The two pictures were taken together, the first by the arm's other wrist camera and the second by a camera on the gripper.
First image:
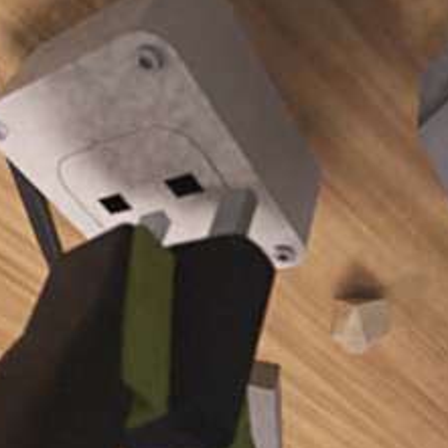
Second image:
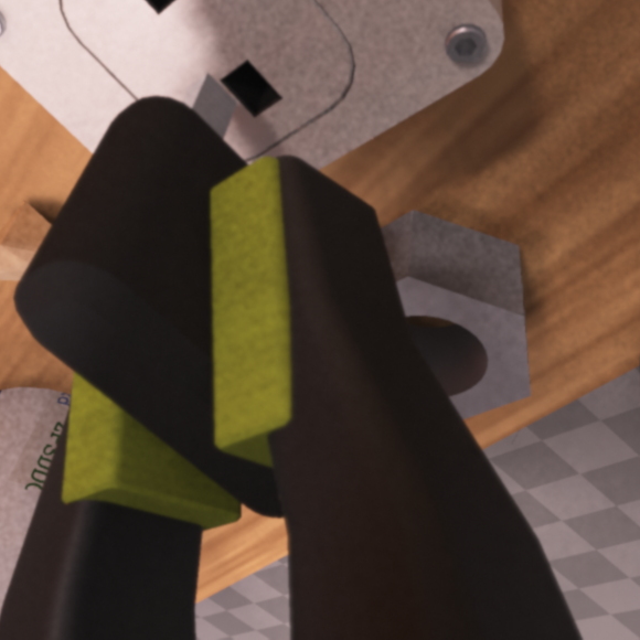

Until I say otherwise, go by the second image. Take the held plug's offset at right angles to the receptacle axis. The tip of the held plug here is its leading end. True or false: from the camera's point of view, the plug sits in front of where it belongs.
False
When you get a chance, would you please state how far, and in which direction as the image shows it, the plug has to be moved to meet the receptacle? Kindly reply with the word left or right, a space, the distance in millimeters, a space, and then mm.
left 14.7 mm
